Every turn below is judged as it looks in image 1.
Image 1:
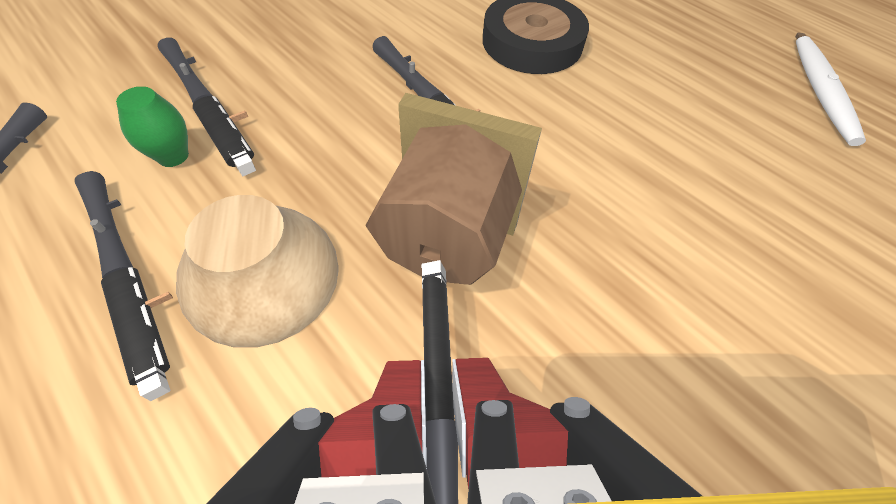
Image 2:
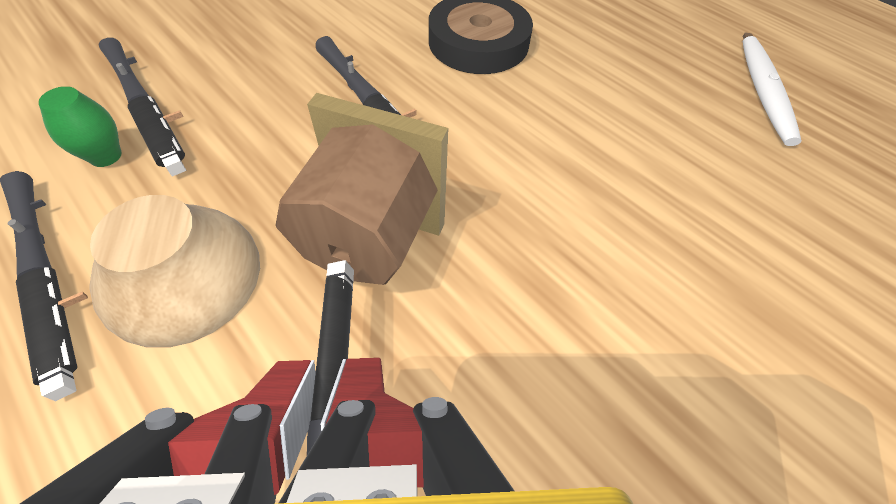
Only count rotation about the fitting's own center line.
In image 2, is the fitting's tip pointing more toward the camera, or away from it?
Away
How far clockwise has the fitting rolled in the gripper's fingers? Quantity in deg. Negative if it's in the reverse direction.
-18
